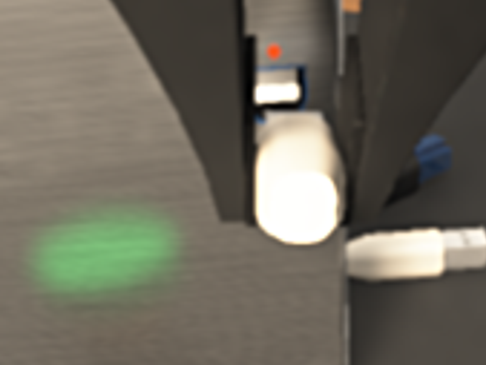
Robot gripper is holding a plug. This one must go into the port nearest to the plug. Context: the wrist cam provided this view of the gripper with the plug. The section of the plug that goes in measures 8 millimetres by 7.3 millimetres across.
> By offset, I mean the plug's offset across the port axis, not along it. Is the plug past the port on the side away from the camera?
Yes

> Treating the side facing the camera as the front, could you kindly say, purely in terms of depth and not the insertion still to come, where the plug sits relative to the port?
Behind it

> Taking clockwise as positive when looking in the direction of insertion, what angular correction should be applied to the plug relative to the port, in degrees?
-5.0°

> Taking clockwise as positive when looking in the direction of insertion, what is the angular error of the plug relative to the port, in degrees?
5.0°

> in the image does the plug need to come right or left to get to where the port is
left

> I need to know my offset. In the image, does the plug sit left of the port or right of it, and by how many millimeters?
Right of it, 2 mm

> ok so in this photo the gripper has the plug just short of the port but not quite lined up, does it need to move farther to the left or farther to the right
farther to the left

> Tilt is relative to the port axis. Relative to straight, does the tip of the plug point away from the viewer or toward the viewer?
away

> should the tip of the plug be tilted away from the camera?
no
